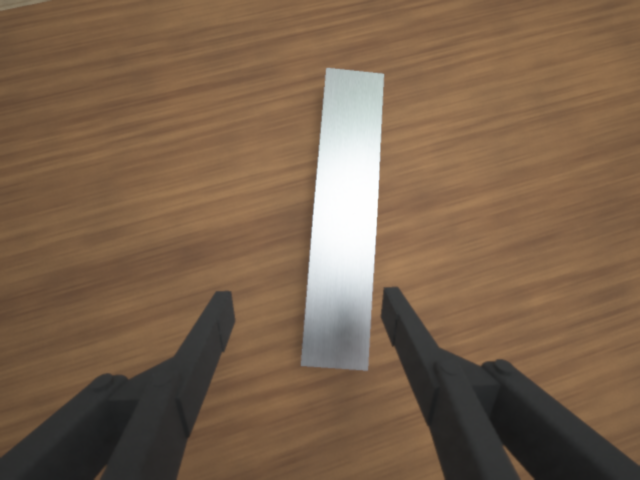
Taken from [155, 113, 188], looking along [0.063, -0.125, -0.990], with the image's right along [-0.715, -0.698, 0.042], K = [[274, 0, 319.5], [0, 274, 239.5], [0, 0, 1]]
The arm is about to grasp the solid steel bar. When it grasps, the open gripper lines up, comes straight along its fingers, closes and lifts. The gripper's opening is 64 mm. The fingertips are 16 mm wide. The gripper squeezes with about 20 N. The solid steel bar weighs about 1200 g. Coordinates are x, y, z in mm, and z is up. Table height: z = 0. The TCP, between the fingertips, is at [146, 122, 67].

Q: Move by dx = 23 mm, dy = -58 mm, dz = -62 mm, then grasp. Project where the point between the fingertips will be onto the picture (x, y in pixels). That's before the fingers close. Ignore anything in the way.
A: [343, 209]

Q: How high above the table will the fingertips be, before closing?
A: 5 mm

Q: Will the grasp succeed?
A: Yes
